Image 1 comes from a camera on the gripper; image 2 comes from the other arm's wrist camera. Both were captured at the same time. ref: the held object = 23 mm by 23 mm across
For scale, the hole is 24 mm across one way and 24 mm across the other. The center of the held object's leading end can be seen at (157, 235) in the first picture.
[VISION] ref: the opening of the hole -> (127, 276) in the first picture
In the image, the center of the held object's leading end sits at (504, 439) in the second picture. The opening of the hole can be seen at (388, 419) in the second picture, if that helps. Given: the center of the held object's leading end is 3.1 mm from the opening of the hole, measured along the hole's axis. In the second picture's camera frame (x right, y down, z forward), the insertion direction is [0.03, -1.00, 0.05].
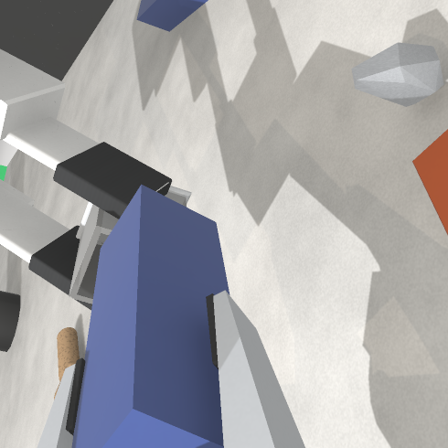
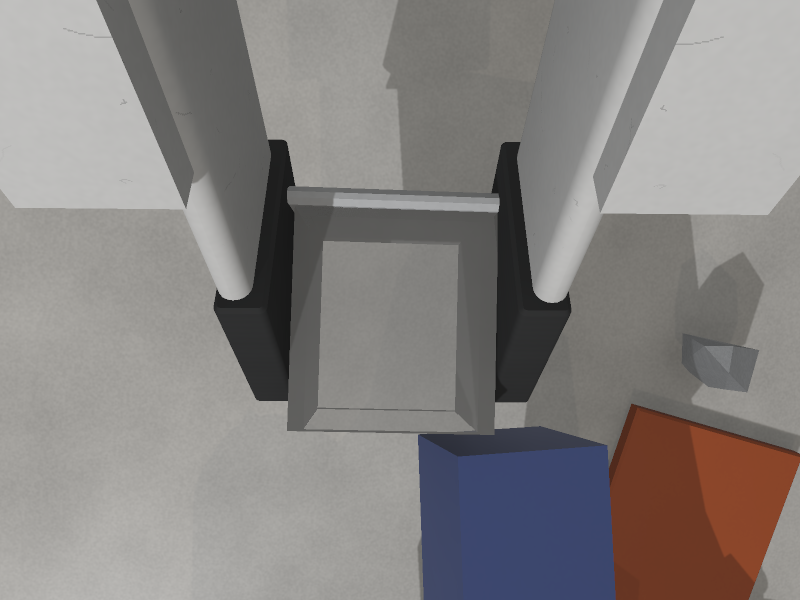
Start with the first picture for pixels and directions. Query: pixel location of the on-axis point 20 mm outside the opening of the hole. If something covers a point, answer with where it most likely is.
(123, 325)

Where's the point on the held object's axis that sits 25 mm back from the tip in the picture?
(158, 293)

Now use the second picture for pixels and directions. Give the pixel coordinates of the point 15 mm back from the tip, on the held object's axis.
(508, 534)

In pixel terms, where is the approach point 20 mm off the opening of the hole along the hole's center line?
(385, 549)

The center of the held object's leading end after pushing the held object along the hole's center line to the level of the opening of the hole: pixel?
(505, 419)

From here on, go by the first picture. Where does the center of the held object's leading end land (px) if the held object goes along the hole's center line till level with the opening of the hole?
(157, 228)

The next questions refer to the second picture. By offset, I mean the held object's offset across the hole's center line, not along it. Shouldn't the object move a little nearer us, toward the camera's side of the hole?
Yes

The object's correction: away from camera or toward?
Toward the camera.

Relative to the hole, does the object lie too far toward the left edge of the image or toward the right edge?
It lies too far toward the right edge.

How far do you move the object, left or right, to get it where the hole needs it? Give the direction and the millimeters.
18.4 mm left

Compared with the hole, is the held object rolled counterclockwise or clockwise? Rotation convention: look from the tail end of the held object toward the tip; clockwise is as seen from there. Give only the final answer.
Clockwise

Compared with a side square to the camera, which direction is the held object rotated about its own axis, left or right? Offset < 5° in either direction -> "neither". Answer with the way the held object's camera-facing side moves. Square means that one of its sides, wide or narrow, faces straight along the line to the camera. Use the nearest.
Right

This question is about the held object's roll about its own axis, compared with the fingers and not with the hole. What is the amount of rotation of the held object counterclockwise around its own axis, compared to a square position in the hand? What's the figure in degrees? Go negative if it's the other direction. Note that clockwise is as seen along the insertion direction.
26

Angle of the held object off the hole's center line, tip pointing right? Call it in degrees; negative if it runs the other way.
-3

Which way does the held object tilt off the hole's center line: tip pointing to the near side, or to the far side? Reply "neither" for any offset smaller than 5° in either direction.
neither

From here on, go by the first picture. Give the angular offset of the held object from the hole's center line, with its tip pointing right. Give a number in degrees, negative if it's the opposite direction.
0
